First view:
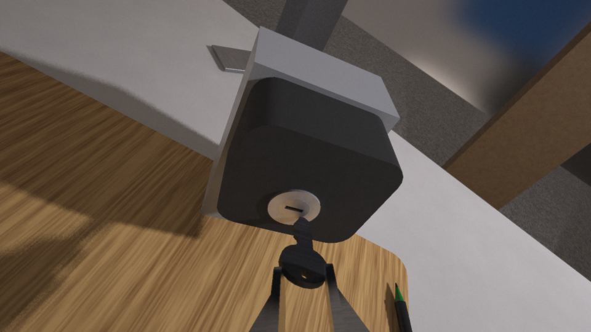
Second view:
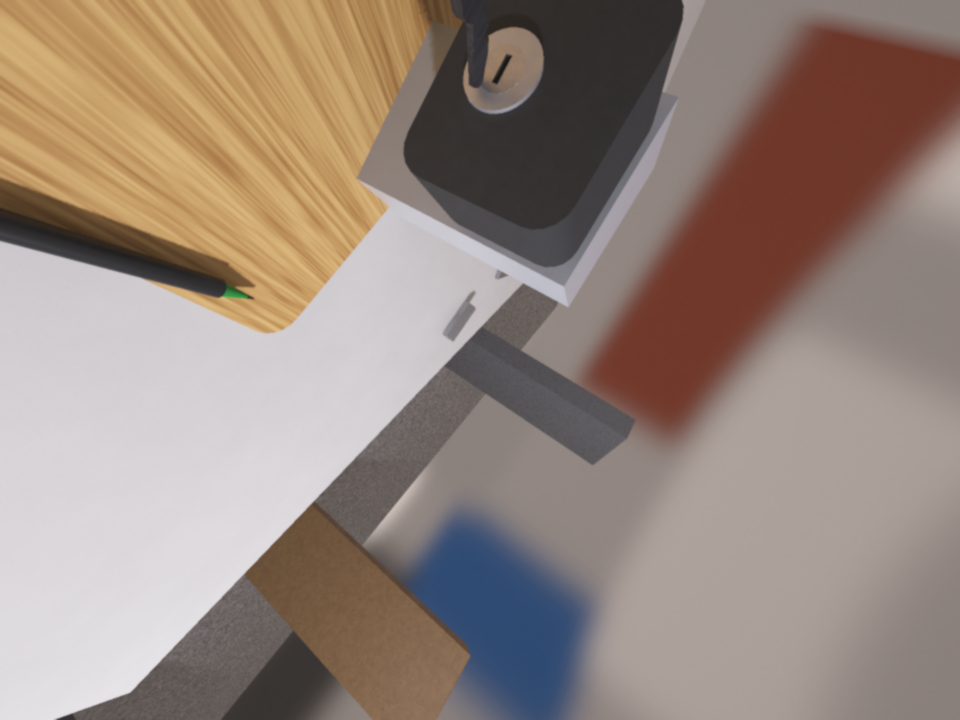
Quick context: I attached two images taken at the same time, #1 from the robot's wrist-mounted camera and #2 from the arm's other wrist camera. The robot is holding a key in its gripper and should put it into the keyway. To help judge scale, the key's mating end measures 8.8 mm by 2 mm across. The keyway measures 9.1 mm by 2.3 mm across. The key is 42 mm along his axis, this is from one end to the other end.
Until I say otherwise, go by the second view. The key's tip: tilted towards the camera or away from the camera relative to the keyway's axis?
Away

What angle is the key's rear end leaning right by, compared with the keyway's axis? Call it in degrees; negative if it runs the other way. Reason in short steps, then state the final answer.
Tip at (478, 82)
20 mm back along its center line: (478, 14)
If it were straight, that would be at (454, 15)
The difference has a component of 23.9 px right
At about 4.3 px/mm, that's 23.9 / 4.3 = 5.6 mm
Its rear end leans asin(5.6 / 20) = 16° that way, so its tip points left
Answer: 16

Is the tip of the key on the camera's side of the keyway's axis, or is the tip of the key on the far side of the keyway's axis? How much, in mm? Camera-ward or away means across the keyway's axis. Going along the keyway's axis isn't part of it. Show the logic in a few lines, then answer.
The second view: tip at (478, 82), keyway at (501, 69)
The first view: tip at (301, 218), keyway at (294, 209)
Let g be the gap along the axis, d the offset away from the second view's camera, and s the offset to the right in the second view
s ≈ -7.7 mm
In the second view it looks -0.2 mm out along the axis: 0.71 g + 0.71 d + 0.03 s = -0.2
In the first view it looks 3.5 mm across the axis (right is positive): -0.92 d - 0.4 s = 3.5
Solving: g = 0.5 mm, d = -0.5 mm
Answer: Camera's side, 0.5 mm

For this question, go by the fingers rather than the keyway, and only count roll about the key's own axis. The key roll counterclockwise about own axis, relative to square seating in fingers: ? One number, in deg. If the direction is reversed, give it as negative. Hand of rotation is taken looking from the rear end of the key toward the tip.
-24
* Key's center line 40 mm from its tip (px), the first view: (304, 281)
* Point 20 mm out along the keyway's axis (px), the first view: (295, 245)
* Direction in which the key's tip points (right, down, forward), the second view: [0.00, 0.00, 1.00]
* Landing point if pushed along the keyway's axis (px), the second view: (479, 83)
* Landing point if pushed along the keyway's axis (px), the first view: (301, 217)

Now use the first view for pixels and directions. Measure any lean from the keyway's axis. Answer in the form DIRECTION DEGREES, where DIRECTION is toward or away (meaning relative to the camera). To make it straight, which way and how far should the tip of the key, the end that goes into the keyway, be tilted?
toward 17

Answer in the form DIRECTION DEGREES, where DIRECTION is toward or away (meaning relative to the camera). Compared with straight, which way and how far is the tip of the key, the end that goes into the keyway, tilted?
away 17
